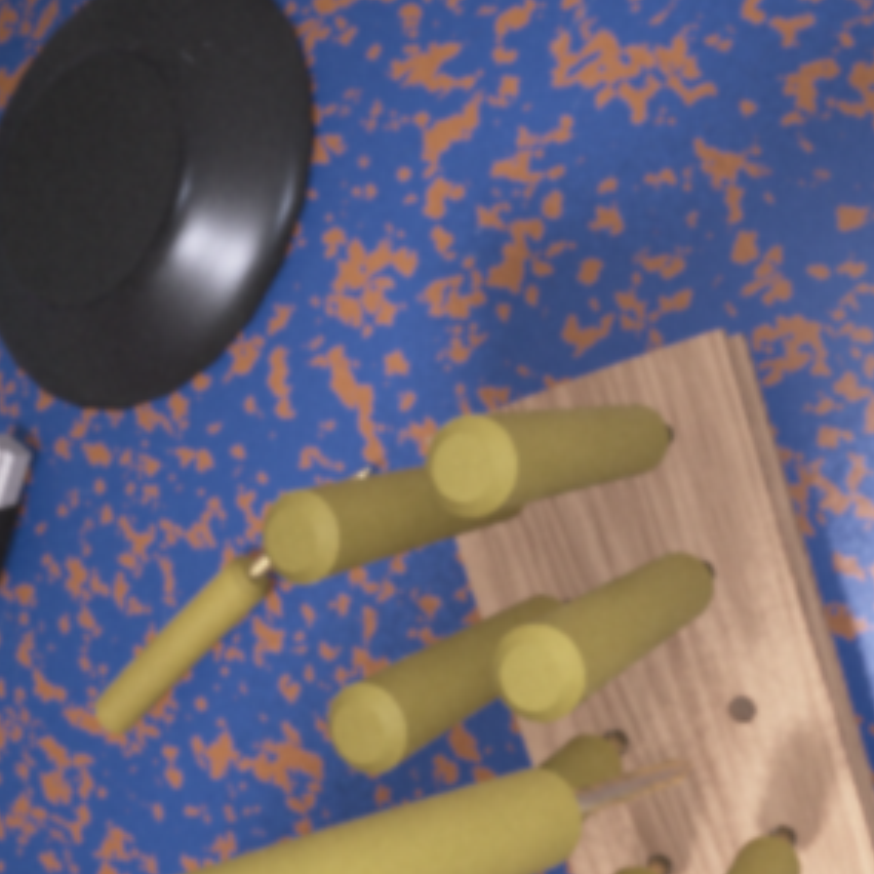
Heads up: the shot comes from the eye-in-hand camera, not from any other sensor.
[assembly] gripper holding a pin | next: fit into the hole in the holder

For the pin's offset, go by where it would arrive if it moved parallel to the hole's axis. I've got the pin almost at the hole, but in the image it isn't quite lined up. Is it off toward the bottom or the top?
top

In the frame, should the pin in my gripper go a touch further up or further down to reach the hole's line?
down

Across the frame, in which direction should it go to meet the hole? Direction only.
left

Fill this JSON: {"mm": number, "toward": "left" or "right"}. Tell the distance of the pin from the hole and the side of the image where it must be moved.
{"mm": 1.1, "toward": "left"}

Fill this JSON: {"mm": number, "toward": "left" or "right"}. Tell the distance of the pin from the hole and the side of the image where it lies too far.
{"mm": 1.1, "toward": "right"}

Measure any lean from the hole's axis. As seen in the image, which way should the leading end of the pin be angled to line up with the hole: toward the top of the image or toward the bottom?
top

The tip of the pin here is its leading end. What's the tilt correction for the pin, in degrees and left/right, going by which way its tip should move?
10.6° left

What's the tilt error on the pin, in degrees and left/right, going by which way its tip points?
10.6° right
